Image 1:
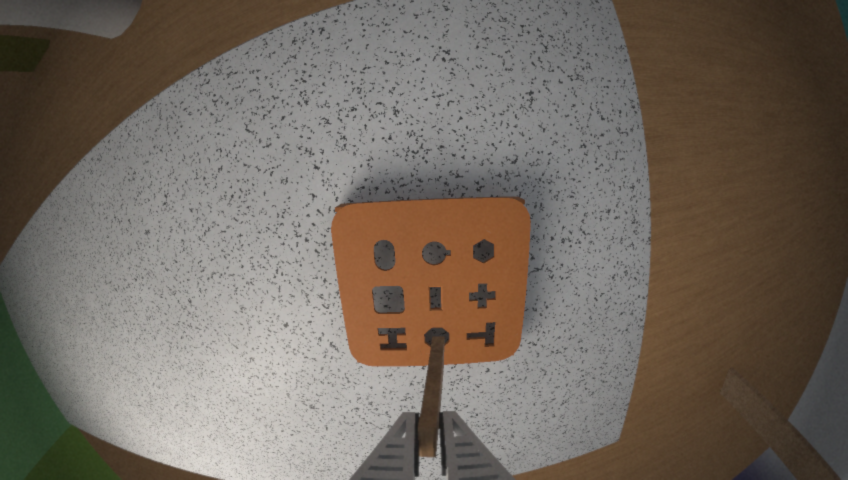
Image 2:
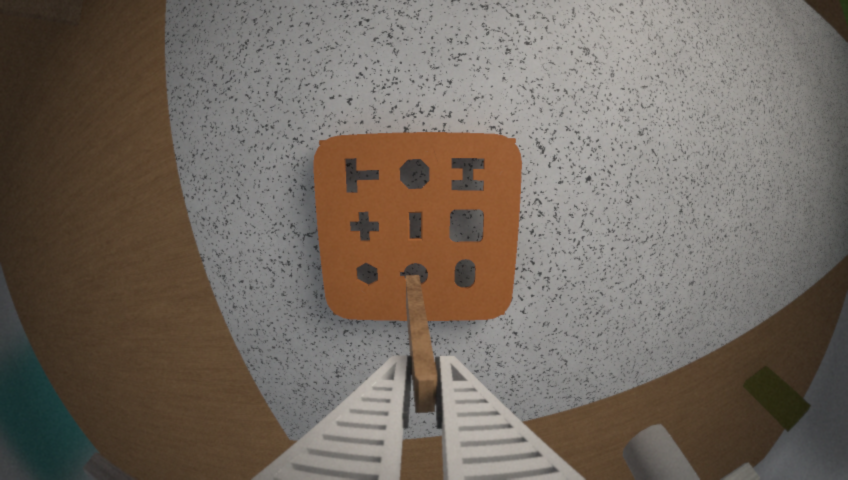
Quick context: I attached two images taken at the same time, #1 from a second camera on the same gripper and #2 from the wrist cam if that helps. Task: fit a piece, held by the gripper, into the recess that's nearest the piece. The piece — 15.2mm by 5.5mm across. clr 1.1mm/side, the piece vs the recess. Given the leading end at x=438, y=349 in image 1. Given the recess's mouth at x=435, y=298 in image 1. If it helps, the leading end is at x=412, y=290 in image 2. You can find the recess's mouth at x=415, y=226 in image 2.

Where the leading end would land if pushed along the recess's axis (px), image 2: x=417, y=241
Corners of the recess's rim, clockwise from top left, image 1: x=429, y=287, x=441, y=287, x=441, y=309, x=430, y=309
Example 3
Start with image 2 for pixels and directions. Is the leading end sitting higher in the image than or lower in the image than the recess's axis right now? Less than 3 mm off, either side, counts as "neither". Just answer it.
Lower
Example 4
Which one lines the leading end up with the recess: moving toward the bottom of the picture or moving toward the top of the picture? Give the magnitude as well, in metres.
Up, 0.0104 m
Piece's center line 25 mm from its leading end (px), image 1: x=434, y=380
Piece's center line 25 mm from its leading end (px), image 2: x=416, y=323
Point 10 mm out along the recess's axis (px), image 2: x=414, y=230
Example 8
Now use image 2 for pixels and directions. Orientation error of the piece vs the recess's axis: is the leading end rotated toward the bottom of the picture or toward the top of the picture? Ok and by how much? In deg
Up, 4°
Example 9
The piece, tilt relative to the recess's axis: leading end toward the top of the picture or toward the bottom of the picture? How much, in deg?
Up, 4°
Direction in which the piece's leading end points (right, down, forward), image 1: [0.10, -0.22, 0.97]
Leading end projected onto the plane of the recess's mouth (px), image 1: x=433, y=285
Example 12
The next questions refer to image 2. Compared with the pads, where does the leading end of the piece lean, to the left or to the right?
Left
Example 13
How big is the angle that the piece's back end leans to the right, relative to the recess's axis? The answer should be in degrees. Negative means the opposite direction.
+6
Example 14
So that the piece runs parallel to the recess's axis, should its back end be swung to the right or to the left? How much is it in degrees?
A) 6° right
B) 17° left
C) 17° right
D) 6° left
D
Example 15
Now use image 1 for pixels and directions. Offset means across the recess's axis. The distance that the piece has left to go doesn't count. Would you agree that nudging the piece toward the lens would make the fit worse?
Yes
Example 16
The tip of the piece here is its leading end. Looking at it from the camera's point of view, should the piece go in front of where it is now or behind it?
behind
